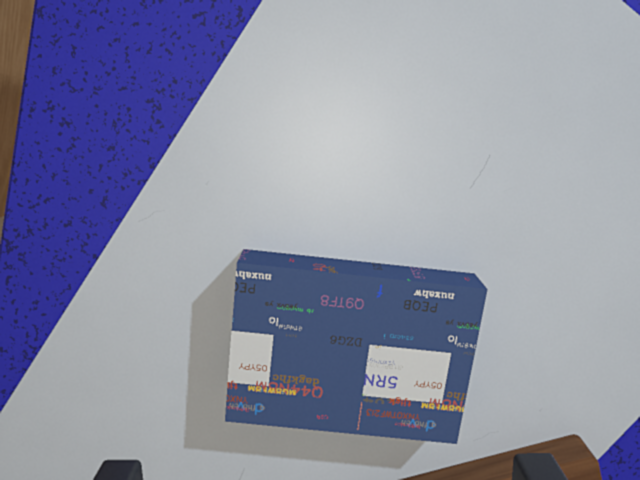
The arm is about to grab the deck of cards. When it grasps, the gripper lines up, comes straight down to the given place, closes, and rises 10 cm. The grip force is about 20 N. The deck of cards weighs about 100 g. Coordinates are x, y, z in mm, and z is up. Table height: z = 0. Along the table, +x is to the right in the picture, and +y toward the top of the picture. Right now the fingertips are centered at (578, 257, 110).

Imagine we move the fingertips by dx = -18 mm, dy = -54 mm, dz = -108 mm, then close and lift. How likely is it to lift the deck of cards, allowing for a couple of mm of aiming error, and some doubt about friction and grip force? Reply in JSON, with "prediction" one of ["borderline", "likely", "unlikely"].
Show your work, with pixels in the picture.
Open fingertips: (185, 419) and (380, 416)
Their height above the table: 2 mm
Way in: a finger hits the deck of cards at (403, 428).
Answer: {"prediction": "unlikely"}
